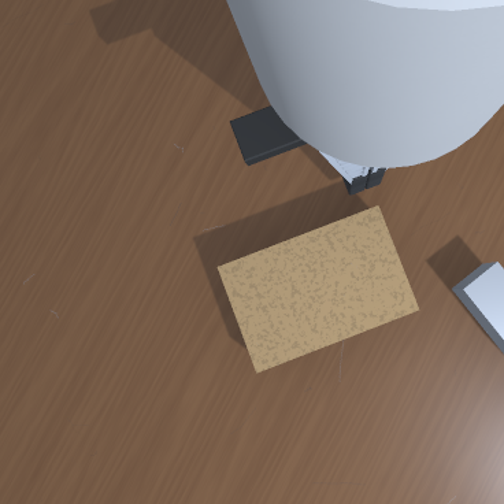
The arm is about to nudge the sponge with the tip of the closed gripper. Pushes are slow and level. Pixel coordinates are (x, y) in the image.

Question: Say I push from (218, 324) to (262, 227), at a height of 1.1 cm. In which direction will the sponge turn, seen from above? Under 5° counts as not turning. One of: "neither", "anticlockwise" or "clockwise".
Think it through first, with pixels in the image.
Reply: In the image, it goes mostly up.
The center of mass is at (319, 288).
The push's line passes left of the center of mass.
Pushing up, left of the center of mass, turns it clockwise.
Answer: clockwise
